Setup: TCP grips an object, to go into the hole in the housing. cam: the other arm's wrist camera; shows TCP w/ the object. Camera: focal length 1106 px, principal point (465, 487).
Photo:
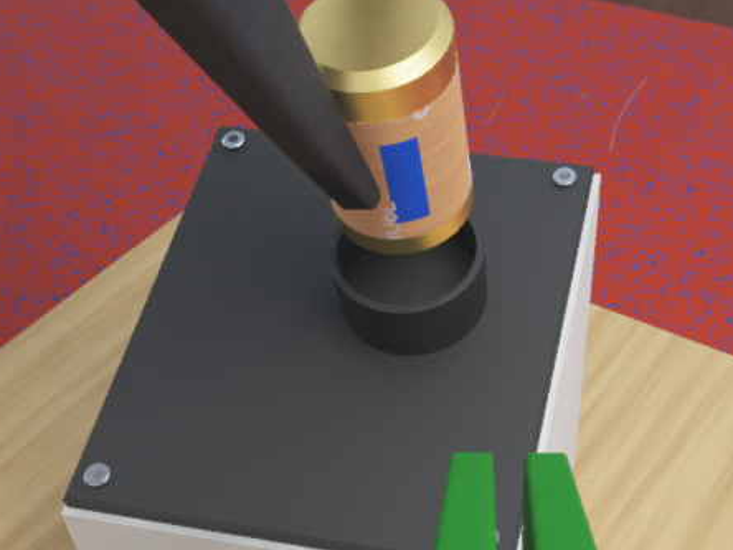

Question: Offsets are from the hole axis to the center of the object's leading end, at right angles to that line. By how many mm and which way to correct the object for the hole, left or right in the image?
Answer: 1.0 mm left
